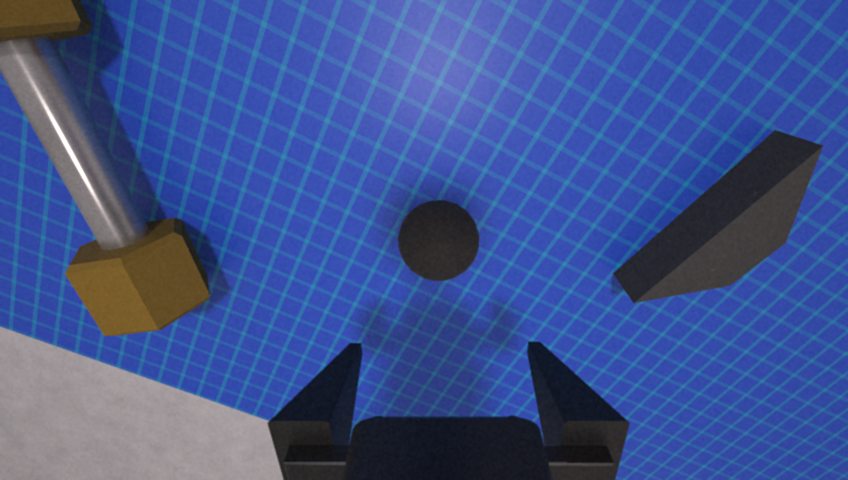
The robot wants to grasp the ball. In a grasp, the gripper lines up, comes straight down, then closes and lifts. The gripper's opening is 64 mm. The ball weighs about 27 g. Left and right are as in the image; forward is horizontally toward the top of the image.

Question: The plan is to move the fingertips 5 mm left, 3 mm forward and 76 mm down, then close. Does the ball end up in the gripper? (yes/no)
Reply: yes

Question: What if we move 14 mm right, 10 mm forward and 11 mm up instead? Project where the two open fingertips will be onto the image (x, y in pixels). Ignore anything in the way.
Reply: [394, 348] and [577, 347]

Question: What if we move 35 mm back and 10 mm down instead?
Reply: [370, 394] and [514, 393]
